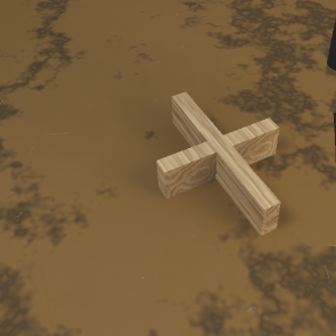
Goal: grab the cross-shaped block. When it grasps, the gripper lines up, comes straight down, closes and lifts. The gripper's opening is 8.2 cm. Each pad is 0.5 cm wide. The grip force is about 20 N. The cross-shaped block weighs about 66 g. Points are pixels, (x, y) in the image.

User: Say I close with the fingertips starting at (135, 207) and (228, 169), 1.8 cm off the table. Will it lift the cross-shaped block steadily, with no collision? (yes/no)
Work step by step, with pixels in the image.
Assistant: Way in: a finger hits the cross-shaped block at (227, 156).
Answer: no
